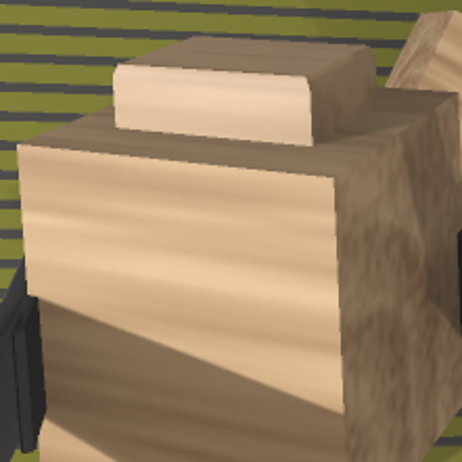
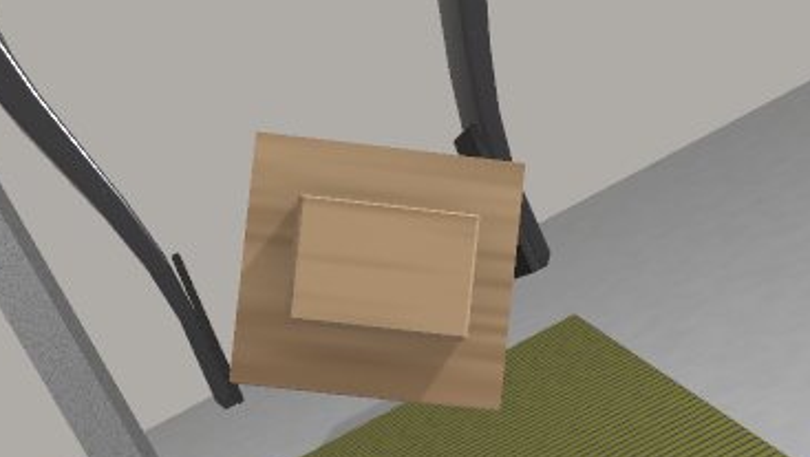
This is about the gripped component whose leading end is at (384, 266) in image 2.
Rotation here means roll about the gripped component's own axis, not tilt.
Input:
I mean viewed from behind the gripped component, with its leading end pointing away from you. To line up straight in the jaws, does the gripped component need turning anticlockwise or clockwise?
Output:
Clockwise
